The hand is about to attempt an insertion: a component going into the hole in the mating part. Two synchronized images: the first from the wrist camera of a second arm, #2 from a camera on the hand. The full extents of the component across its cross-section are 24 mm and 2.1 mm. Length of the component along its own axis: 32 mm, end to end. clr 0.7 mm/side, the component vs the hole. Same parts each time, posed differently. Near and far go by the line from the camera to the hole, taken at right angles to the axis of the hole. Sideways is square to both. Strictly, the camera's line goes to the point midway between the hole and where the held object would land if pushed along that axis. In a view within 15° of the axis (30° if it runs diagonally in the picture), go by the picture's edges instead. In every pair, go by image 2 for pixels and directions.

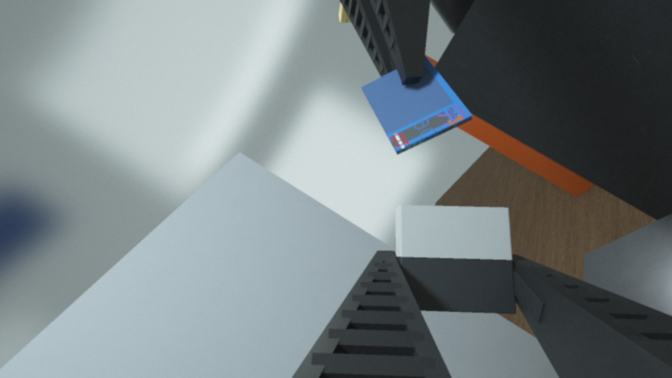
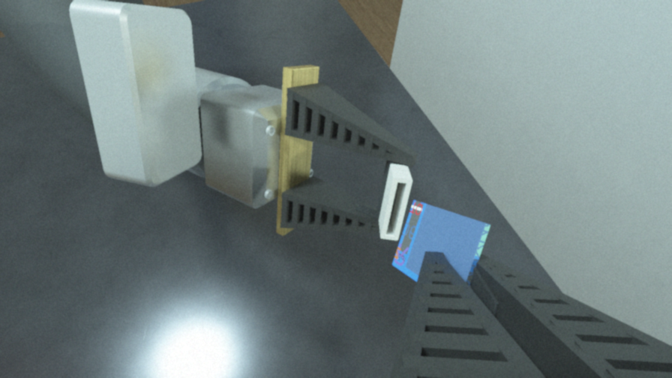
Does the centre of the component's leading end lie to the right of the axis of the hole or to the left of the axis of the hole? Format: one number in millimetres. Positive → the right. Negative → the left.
2

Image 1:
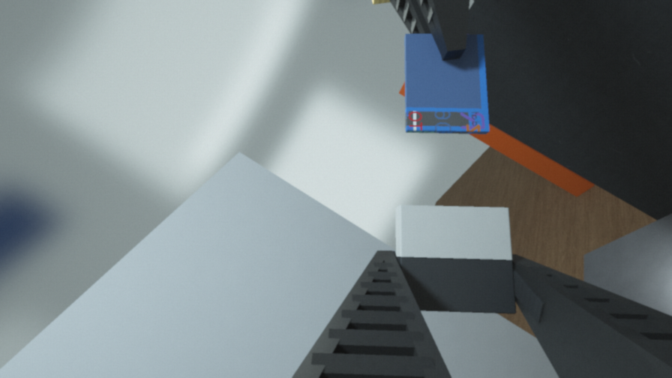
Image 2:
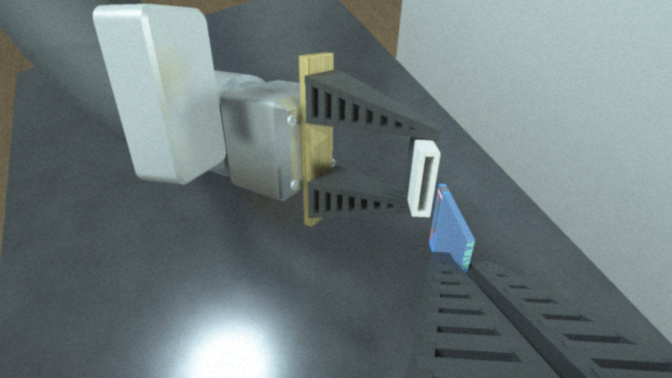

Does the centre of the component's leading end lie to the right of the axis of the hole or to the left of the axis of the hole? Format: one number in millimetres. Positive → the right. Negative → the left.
0

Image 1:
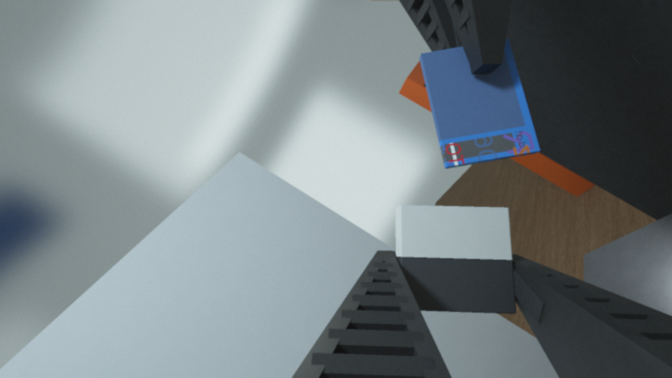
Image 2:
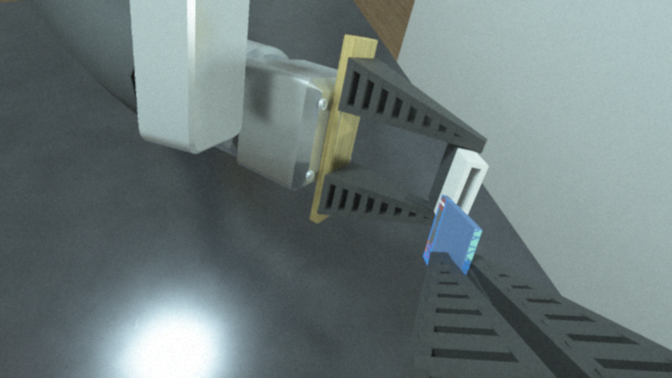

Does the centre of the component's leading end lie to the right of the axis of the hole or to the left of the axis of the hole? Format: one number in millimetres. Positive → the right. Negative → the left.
-13

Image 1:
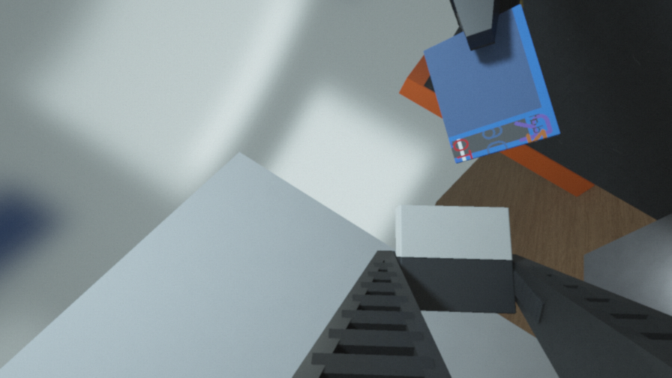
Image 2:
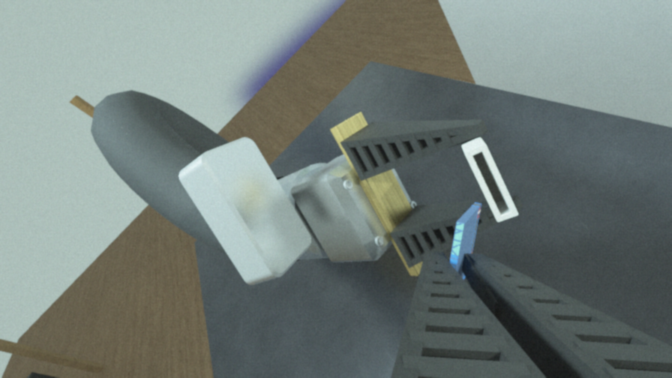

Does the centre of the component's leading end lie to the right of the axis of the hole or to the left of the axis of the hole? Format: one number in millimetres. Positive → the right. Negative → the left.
-12
